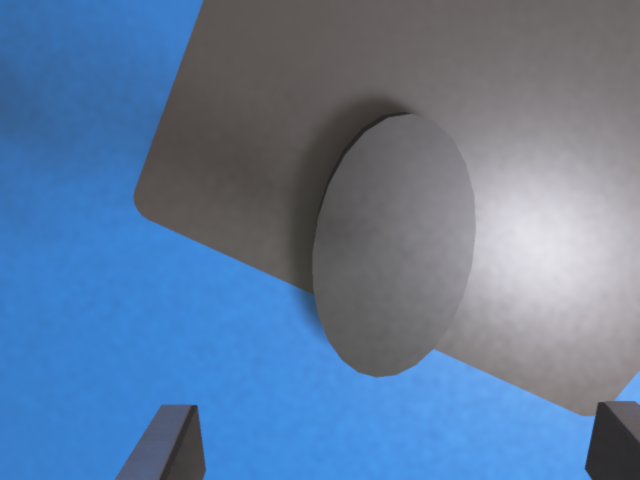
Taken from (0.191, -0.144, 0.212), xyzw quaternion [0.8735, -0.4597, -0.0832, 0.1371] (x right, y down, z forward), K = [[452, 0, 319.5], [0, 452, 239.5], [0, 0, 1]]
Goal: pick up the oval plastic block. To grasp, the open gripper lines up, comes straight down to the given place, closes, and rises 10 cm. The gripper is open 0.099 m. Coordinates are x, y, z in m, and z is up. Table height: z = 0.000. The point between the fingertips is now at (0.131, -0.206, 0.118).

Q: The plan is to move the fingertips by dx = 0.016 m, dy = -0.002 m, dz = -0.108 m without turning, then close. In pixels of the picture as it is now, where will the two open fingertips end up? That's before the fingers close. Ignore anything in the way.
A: (282, 252) and (491, 248)

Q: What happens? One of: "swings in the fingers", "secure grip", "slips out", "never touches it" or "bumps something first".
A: secure grip
